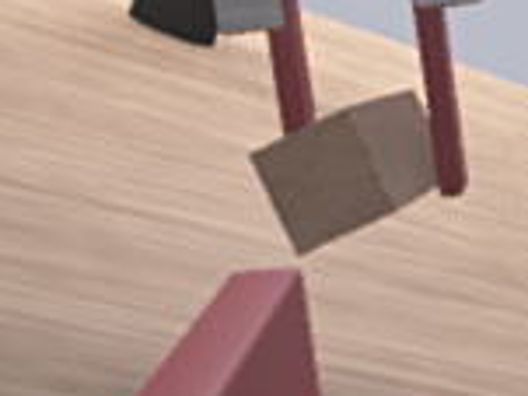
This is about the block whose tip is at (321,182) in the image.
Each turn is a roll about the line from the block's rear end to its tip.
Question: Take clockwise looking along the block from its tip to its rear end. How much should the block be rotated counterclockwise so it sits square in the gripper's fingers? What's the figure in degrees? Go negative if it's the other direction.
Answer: -18

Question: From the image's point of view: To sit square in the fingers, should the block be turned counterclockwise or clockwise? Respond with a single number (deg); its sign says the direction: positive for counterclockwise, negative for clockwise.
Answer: -18

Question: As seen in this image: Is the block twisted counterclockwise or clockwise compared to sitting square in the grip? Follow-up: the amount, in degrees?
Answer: counterclockwise, 18 degrees

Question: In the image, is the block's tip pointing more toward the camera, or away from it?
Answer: toward
